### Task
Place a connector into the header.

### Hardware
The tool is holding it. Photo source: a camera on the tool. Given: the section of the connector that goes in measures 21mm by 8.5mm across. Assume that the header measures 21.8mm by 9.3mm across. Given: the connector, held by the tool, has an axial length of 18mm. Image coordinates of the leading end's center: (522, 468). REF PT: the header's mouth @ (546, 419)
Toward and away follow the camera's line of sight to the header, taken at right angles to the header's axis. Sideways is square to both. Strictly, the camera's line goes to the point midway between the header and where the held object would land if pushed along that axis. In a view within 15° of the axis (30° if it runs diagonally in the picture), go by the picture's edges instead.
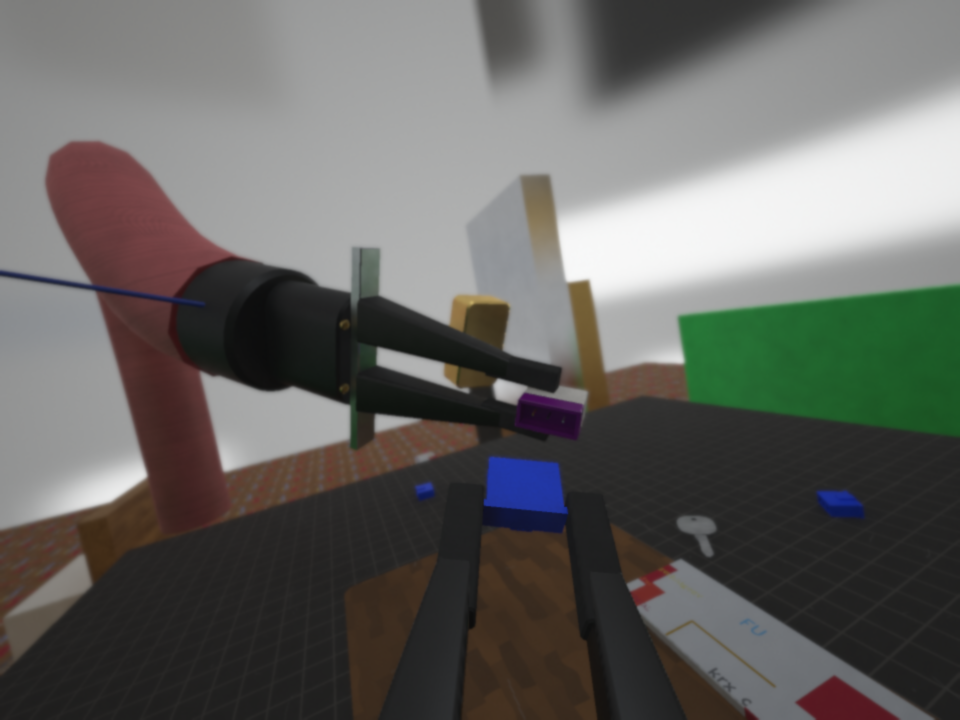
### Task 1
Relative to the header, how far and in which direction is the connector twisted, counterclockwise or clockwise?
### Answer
It's twisted 3.2° clockwise.
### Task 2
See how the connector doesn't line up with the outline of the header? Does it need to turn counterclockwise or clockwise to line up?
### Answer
counterclockwise
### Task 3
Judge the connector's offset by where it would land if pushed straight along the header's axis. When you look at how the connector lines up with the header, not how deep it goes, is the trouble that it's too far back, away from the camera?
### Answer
Yes
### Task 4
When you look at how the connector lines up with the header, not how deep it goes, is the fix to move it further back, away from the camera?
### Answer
No
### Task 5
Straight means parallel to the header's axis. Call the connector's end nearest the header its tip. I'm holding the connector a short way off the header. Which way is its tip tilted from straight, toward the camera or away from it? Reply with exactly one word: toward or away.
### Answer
toward
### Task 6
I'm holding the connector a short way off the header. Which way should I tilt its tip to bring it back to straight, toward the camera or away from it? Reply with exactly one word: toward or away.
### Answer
away
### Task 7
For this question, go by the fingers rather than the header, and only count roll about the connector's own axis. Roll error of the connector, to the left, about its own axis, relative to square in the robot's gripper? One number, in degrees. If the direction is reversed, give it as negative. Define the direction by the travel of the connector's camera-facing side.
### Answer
-1.7
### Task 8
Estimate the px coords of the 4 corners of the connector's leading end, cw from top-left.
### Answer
(489, 456), (558, 462), (553, 480), (487, 474)
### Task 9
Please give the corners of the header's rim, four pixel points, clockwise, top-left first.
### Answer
(521, 403), (576, 414), (573, 437), (518, 424)
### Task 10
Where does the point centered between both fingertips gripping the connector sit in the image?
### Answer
(524, 497)
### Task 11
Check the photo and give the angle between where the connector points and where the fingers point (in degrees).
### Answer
0.0 degrees
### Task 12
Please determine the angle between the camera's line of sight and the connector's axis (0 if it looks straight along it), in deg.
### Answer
49.1 degrees
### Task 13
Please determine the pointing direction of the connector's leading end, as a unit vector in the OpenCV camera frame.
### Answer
[0.08, -0.54, 0.84]
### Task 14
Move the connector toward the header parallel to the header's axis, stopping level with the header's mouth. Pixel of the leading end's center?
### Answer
(545, 424)
